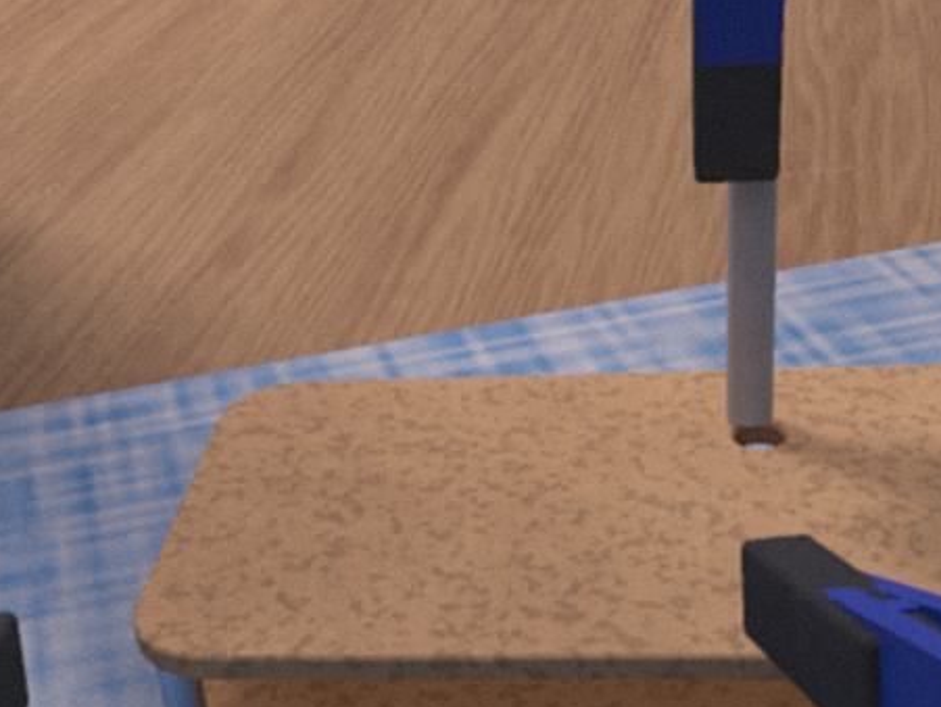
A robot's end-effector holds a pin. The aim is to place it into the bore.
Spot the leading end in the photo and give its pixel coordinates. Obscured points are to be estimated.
(749, 418)

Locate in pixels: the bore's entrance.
(759, 435)

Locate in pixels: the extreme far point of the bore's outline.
(759, 423)

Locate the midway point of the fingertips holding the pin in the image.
(733, 149)

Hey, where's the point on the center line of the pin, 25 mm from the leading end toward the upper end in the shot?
(751, 226)

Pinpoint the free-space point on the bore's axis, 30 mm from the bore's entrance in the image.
(765, 213)

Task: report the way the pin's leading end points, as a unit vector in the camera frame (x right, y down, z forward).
[0.07, 0.91, 0.40]

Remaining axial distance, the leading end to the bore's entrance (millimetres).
0.7 mm

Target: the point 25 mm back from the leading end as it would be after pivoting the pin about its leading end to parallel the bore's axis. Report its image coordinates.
(753, 237)

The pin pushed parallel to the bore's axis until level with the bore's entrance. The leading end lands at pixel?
(749, 423)

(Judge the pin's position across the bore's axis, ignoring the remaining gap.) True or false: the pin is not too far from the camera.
False

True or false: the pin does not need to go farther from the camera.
True

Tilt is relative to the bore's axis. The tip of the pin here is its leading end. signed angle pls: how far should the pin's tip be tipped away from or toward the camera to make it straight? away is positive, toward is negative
+10°

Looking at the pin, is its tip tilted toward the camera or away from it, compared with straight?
toward

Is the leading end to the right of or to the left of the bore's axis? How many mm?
left, 1.3 mm

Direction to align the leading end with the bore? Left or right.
right
